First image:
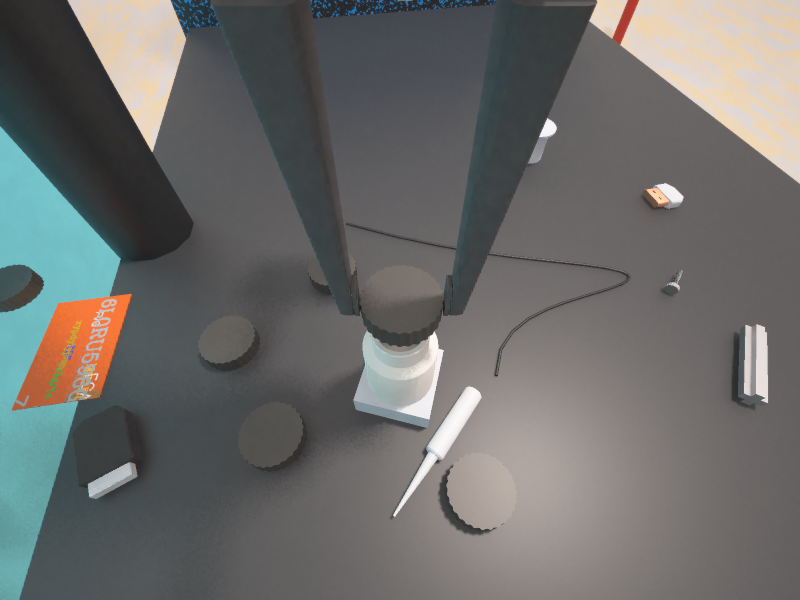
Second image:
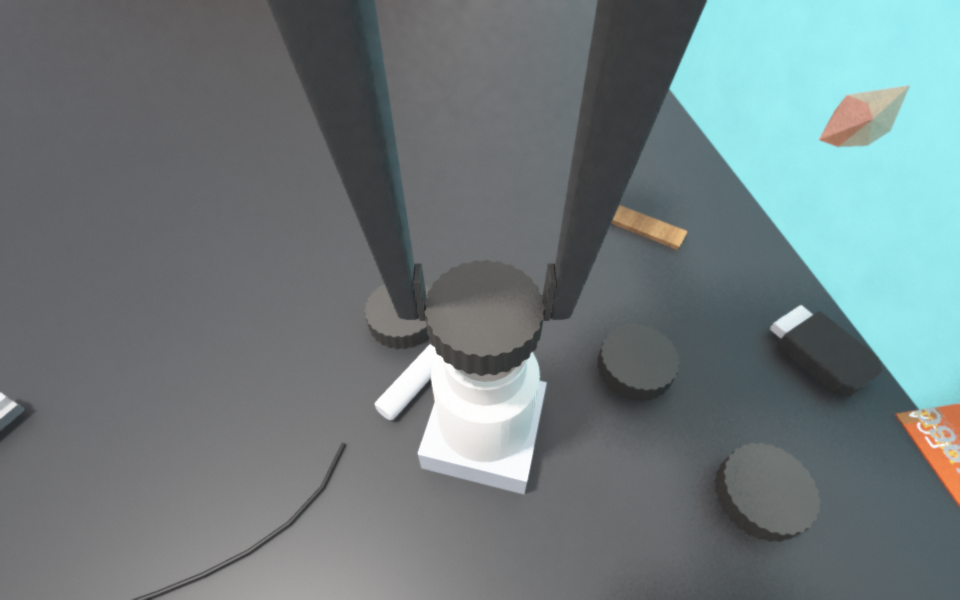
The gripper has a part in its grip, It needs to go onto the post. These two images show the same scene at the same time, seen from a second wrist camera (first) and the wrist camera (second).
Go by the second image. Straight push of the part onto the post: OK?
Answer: Yes. It's lined up and straight, so guide it straight on.
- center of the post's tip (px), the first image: [400, 329]
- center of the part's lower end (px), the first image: [401, 311]
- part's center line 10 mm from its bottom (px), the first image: [401, 299]
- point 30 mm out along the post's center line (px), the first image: [400, 295]
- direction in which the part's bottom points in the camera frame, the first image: [0.00, 0.58, 0.82]
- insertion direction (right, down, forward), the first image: [0.00, 0.58, 0.82]
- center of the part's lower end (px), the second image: [484, 325]
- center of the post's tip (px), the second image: [485, 350]
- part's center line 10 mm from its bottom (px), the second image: [484, 308]
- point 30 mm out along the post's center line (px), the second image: [486, 300]
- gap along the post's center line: 16.4 mm
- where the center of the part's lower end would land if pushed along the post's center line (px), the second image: [484, 351]
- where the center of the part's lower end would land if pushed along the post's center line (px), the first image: [401, 328]
